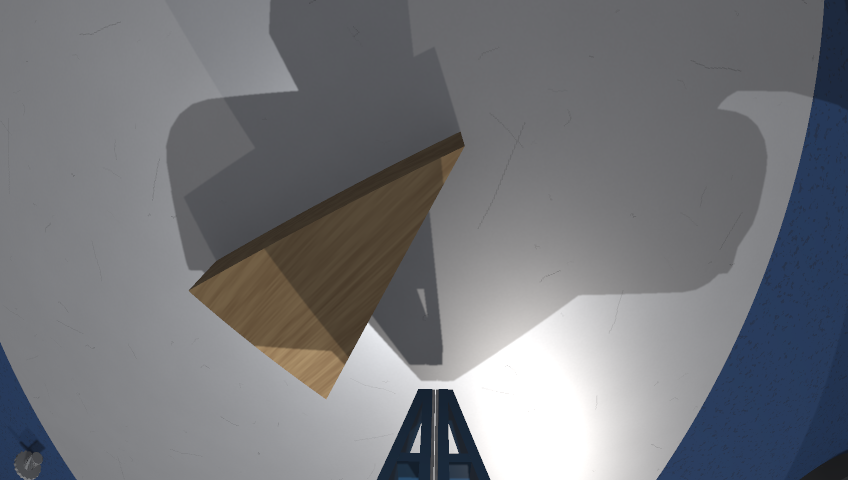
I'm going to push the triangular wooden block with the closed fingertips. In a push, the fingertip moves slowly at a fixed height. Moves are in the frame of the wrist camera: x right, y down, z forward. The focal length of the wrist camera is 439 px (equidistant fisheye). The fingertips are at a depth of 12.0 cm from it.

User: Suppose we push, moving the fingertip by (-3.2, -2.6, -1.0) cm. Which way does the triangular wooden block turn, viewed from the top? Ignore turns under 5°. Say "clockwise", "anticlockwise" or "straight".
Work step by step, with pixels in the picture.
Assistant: The push goes from (435, 397) to (312, 315).
In the picture, it goes mostly left.
The center of mass is at (319, 277).
The push's line passes below the center of mass.
Pushing left, below the center of mass, turns it clockwise.
Answer: clockwise

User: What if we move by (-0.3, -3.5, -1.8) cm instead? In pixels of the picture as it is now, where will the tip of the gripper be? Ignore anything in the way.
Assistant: (423, 284)
